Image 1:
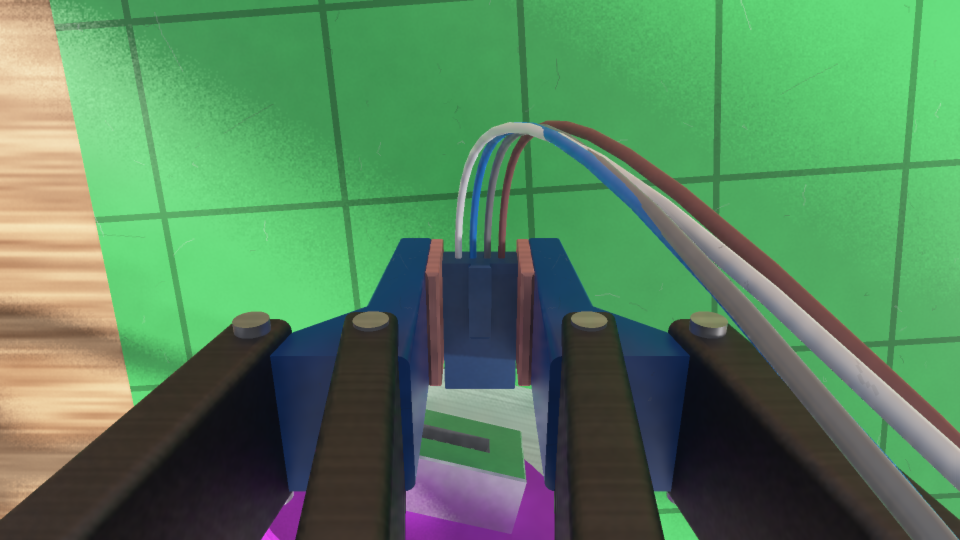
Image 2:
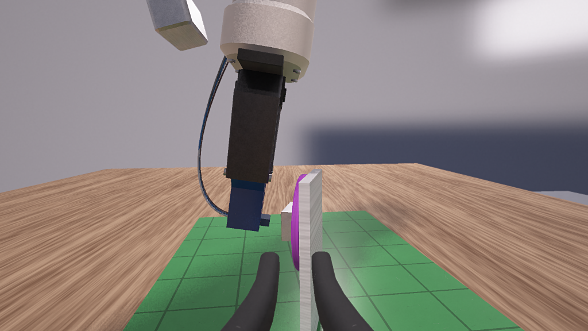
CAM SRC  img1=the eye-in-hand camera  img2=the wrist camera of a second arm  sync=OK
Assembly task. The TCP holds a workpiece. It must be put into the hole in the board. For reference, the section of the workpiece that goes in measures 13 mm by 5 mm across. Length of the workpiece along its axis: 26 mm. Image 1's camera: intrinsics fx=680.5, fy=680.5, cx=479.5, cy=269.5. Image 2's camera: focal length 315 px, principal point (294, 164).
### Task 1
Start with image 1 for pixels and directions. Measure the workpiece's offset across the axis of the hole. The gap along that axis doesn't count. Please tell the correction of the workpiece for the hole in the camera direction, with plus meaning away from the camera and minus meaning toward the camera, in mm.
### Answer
-1 mm

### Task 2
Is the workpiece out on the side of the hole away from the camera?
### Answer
Yes

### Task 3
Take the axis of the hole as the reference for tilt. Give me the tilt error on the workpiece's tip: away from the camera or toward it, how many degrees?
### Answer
Away from the camera, 11°

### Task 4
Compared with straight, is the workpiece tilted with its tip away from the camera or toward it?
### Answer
It's tilted with its tip away from the camera.

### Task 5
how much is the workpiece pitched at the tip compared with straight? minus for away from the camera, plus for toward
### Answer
-11°

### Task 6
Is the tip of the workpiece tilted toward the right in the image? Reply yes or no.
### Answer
yes

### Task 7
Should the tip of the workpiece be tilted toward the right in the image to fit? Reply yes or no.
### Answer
no

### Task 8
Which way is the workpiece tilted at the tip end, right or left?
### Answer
Right

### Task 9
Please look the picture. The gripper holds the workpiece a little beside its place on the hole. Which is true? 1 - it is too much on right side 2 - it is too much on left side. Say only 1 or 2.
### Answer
1

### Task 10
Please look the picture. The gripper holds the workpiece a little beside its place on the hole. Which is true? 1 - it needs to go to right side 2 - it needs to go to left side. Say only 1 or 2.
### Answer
2
